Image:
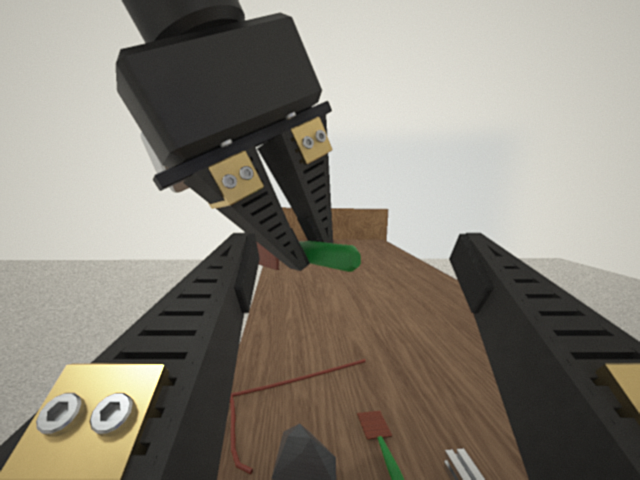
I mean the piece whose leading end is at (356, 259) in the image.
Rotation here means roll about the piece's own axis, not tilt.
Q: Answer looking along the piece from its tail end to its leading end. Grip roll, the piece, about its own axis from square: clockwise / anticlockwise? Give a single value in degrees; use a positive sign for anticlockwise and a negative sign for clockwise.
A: 27

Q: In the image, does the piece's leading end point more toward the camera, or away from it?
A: Toward

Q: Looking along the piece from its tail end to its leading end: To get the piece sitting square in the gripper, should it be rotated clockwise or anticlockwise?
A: Clockwise

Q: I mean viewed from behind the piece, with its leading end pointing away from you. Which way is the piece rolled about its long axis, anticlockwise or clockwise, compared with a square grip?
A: Anticlockwise

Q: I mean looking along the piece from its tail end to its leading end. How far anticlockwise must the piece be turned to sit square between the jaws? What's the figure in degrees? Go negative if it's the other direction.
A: -27
